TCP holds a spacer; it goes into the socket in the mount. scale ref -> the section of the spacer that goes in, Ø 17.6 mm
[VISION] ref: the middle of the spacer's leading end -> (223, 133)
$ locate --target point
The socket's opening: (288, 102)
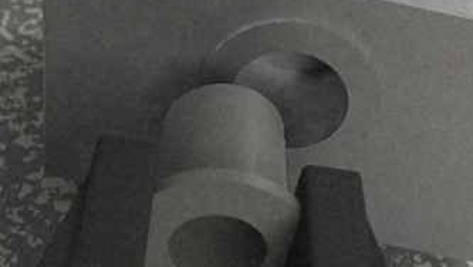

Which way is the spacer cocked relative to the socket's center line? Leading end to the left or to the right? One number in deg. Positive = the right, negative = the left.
-5
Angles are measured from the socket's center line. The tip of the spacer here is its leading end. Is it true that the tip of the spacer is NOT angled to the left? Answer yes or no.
no
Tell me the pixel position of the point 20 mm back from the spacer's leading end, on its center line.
(218, 234)
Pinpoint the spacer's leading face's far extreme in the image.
(218, 176)
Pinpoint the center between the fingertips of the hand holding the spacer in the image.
(220, 207)
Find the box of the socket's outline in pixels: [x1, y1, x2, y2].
[229, 51, 348, 148]
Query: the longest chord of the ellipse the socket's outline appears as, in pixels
119 px
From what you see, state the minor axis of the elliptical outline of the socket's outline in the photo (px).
96 px
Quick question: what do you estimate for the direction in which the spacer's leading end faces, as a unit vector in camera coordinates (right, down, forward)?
[0.01, -0.69, 0.72]
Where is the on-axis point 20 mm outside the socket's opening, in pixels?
(279, 189)
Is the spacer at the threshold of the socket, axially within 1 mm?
no
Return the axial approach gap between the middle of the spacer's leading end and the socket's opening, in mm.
10 mm
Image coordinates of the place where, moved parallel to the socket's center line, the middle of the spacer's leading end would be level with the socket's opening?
(232, 92)
